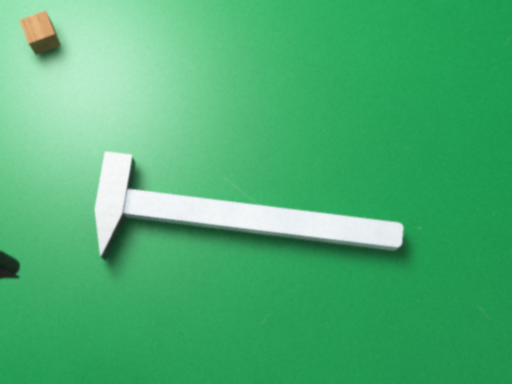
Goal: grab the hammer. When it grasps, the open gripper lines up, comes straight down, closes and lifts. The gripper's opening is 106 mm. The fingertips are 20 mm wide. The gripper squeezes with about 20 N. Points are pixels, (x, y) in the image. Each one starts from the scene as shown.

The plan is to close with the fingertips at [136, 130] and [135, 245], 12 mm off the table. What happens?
It's held firmly, and lifts cleanly.

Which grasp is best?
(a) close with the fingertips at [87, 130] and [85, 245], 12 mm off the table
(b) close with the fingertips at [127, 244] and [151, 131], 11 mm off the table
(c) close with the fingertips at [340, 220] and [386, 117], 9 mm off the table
(b)

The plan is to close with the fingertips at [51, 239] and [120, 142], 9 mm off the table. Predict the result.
It slips out as the fingers close.
